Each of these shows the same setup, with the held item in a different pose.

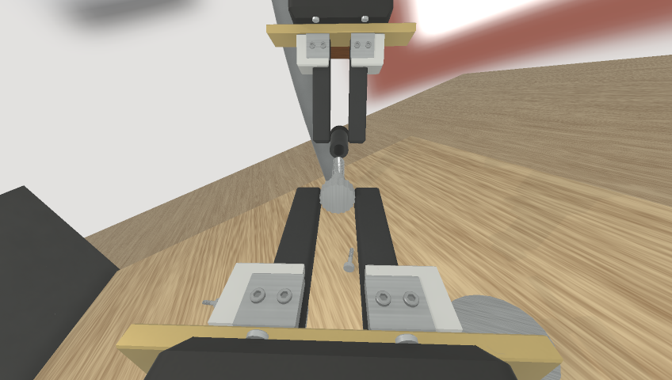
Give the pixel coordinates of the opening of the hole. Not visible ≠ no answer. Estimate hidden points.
[338, 150]

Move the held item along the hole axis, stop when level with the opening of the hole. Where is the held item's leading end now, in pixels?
[338, 150]

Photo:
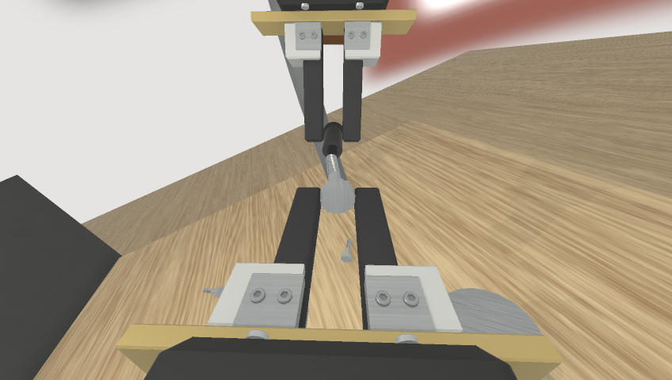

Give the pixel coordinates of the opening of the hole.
[332, 150]

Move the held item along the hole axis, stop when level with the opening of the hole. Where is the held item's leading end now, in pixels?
[331, 150]

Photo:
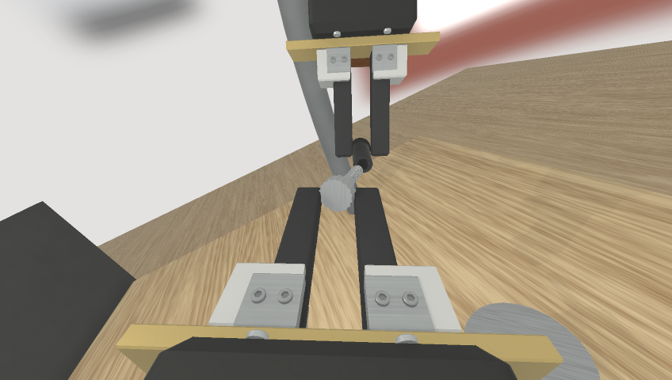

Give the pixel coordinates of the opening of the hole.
[362, 164]

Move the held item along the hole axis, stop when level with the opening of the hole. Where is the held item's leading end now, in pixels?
[356, 162]

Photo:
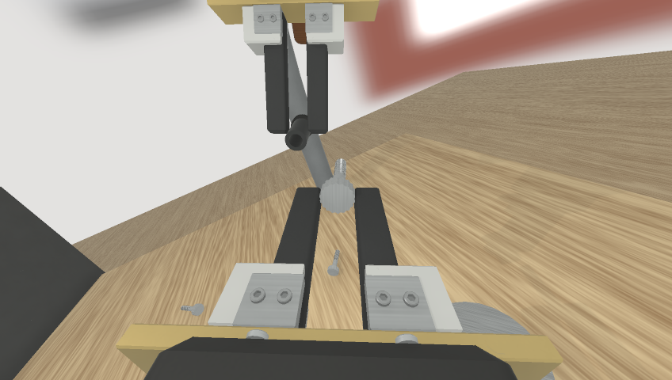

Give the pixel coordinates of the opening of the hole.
[295, 140]

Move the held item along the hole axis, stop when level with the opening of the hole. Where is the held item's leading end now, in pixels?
[340, 162]

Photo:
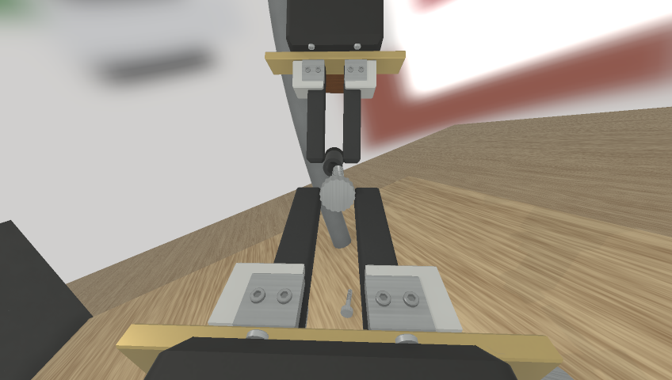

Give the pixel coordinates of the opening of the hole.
[332, 167]

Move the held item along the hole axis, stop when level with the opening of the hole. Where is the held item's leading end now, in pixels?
[338, 167]

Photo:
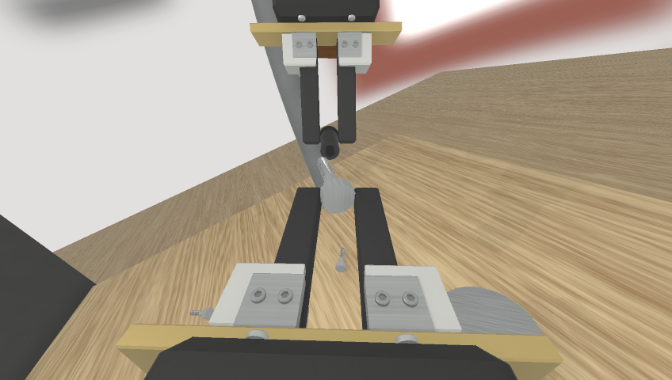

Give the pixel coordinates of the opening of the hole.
[330, 151]

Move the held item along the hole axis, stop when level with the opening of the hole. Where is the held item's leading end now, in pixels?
[322, 151]

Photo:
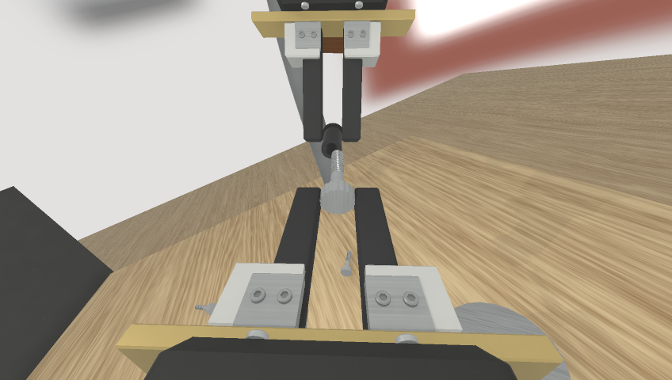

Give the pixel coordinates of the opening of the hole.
[331, 149]

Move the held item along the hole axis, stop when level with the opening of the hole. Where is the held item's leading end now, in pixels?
[337, 149]

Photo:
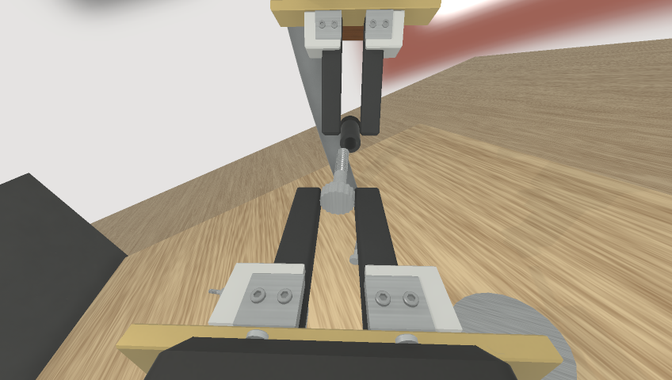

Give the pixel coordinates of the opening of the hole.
[350, 143]

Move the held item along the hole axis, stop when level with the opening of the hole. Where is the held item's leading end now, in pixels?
[343, 145]
